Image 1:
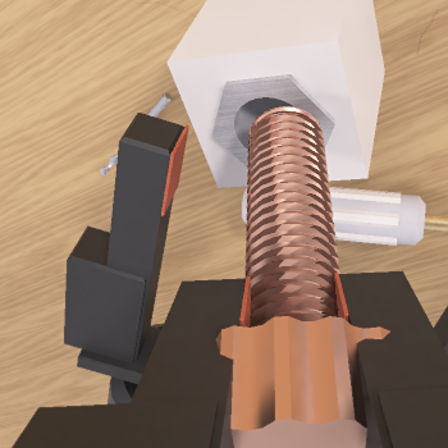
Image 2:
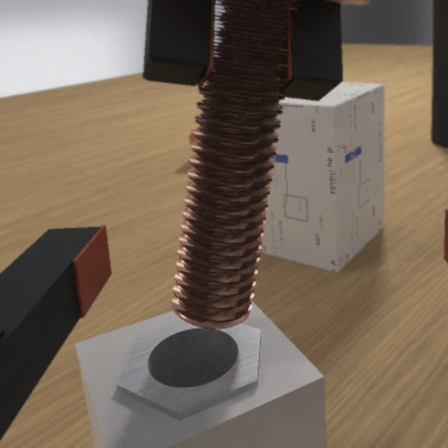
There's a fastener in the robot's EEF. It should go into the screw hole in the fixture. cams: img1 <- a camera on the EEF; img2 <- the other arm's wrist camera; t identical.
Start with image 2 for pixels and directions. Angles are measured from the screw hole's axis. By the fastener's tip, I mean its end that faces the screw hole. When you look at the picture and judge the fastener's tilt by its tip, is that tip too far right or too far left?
The tip is too far left.
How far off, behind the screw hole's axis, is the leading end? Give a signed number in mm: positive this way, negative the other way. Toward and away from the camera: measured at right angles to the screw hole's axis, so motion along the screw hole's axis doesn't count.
5
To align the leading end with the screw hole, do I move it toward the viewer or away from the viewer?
Toward
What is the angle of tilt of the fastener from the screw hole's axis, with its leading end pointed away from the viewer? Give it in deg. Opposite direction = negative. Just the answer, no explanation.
-1
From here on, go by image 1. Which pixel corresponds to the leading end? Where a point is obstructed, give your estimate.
[285, 135]
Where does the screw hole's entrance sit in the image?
[271, 130]
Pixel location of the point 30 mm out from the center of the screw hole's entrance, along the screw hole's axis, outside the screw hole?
[245, 202]
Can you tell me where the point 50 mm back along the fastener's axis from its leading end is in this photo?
[292, 283]
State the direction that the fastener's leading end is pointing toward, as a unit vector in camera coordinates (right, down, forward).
[-0.03, -0.66, 0.75]
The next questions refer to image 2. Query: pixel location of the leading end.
[211, 307]
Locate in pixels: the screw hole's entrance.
[193, 355]
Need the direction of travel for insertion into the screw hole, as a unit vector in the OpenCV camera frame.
[0.06, 0.96, 0.28]
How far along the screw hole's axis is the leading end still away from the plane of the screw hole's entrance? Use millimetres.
8 mm
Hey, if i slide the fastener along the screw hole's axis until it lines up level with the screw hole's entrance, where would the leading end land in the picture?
[214, 337]
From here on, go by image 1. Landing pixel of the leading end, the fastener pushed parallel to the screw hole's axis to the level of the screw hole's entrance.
[291, 117]
